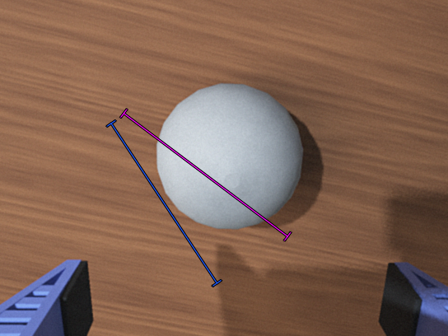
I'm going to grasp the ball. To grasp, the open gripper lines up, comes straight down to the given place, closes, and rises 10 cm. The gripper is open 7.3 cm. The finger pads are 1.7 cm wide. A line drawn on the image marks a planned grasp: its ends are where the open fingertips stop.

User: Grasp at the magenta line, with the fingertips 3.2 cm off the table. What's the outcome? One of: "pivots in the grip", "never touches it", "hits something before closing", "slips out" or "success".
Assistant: success
